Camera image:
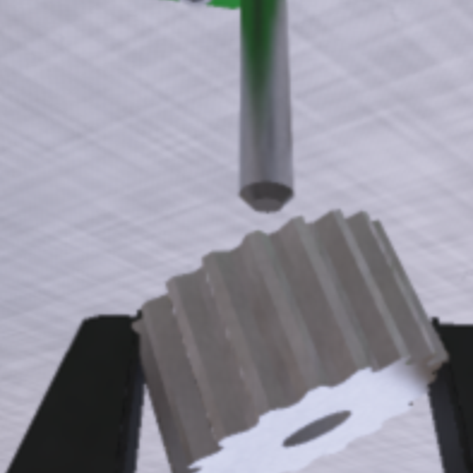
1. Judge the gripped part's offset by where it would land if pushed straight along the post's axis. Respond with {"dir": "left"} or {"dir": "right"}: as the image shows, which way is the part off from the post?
{"dir": "left"}
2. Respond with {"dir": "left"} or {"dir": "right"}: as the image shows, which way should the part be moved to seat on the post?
{"dir": "right"}
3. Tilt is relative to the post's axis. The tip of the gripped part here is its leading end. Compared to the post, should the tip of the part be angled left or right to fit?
Right.
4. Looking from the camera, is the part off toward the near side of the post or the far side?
Near side
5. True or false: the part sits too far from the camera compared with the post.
False
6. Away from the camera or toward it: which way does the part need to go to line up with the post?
away
